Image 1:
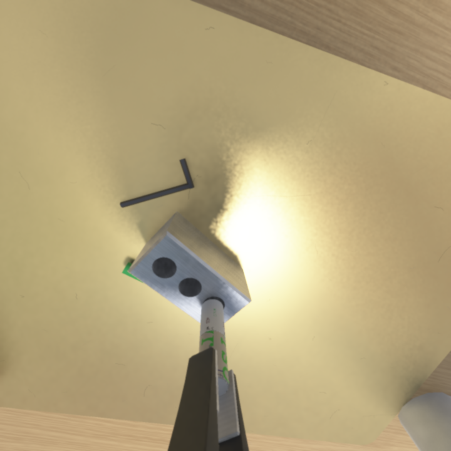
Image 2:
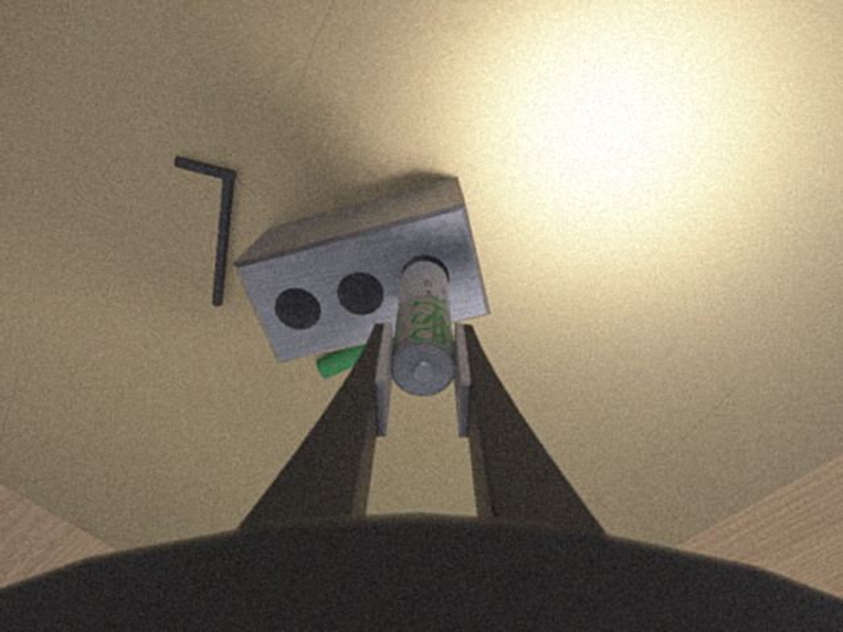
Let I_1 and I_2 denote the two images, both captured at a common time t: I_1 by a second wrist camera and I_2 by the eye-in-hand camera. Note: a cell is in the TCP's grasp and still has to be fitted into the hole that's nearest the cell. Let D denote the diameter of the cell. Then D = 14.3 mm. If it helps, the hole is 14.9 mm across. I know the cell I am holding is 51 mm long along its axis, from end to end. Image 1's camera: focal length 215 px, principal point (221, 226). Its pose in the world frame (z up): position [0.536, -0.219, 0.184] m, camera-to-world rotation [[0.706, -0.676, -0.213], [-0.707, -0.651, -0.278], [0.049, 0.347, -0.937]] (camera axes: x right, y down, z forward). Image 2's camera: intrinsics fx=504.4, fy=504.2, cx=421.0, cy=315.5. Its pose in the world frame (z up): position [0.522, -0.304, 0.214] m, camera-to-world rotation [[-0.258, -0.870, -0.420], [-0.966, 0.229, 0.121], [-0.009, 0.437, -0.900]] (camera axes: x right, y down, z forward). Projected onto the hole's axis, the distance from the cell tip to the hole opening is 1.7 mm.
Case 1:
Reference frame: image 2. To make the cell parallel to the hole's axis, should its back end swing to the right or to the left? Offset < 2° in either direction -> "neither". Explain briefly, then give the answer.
Tip at (424, 283)
50 mm back along its center line: (423, 370)
If it were straight, that would be at (423, 370)
The difference has a component of 0.0 px to the left
At about 4.61 px/mm, that's 0.0 / 4.61 = 0.0 mm
Its back end leans asin(0.0 / 50) = 0° that way
Answer: neither
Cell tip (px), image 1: (212, 307)
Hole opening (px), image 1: (213, 305)
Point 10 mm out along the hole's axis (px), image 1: (213, 316)
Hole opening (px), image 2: (425, 278)
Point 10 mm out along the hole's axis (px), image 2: (425, 290)
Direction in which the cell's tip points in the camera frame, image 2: [0.01, -0.44, 0.90]
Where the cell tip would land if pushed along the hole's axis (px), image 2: (424, 280)
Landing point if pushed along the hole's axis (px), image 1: (212, 305)
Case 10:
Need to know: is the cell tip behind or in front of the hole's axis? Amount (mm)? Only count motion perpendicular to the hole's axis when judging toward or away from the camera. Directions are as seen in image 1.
Behind, 0.2 mm
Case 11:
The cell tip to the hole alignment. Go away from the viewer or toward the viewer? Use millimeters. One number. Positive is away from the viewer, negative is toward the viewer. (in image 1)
-0.2
